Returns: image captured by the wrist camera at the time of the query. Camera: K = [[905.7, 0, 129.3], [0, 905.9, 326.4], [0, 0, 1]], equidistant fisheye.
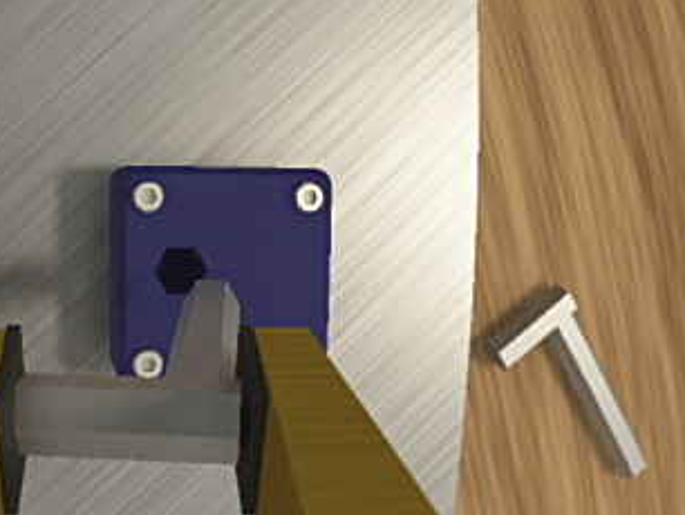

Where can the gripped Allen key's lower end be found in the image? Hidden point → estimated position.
[211, 302]
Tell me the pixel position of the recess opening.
[180, 270]
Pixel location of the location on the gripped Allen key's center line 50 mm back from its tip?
[197, 407]
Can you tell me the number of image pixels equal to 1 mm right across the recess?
5.3
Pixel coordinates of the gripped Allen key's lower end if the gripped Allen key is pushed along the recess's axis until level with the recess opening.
[189, 286]
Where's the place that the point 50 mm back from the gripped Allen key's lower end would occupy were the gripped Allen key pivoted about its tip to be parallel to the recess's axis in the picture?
[298, 370]
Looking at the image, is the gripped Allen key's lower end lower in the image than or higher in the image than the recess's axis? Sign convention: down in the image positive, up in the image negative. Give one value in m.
0.003
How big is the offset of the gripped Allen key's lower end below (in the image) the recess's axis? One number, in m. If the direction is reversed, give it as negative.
0.003
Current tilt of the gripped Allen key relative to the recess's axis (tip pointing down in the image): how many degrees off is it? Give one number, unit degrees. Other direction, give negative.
-5
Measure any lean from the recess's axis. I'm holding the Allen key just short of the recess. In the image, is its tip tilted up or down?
Up
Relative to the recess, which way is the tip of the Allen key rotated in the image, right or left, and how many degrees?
Right, 13 degrees
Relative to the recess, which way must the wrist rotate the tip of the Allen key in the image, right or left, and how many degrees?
Left, 13 degrees
